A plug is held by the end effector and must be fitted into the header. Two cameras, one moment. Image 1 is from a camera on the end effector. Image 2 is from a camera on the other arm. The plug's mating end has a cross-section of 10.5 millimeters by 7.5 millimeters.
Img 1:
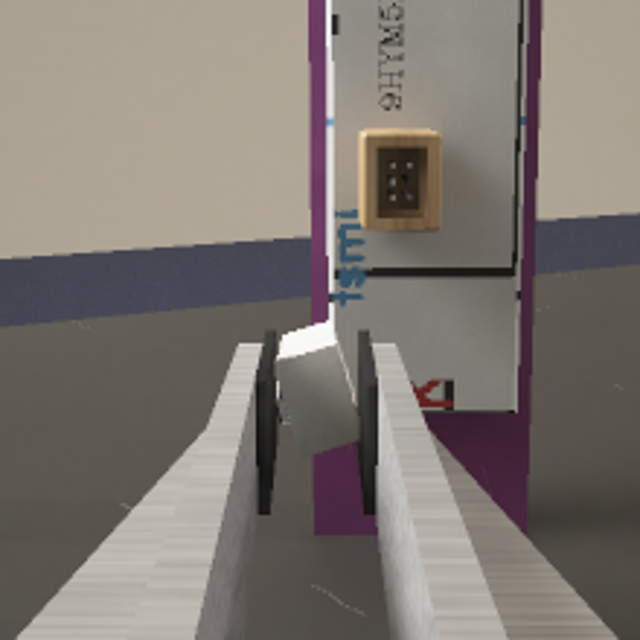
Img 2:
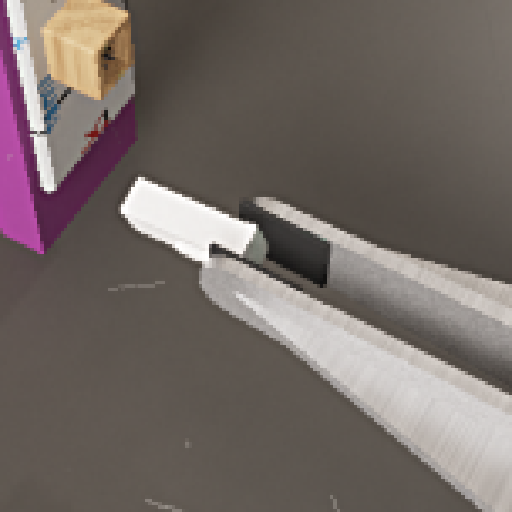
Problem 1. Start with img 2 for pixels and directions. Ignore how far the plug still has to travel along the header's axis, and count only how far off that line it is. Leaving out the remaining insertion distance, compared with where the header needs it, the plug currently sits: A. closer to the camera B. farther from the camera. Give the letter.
B
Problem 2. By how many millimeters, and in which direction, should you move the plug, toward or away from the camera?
15 mm toward the camera
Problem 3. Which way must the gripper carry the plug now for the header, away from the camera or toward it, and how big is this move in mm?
Toward the camera, 15 mm.
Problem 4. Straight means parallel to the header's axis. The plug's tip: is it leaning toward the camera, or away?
away
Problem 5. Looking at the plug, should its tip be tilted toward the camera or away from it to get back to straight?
toward
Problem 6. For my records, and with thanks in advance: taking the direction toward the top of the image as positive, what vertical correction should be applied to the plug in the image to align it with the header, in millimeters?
+24 mm
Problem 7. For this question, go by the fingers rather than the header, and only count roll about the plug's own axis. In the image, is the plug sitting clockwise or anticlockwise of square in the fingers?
anticlockwise
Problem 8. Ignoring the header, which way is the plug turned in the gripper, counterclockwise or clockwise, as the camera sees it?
It's turned counterclockwise in the gripper.
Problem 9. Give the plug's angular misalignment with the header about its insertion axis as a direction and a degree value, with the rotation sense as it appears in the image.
anticlockwise 16.8 deg
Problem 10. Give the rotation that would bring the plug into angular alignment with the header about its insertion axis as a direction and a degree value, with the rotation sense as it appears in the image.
clockwise 16.8 deg
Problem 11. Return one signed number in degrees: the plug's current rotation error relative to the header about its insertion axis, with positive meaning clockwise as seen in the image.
-16.8
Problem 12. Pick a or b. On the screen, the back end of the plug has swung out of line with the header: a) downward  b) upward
b
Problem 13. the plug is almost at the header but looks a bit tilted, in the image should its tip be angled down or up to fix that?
its tip should be angled up.
